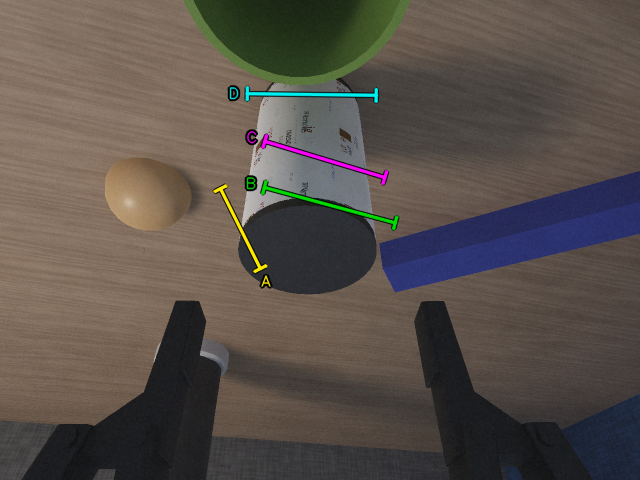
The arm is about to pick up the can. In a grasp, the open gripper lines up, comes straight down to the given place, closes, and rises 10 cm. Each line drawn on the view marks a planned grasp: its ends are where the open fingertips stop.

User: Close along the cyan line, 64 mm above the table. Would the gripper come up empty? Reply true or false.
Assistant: true
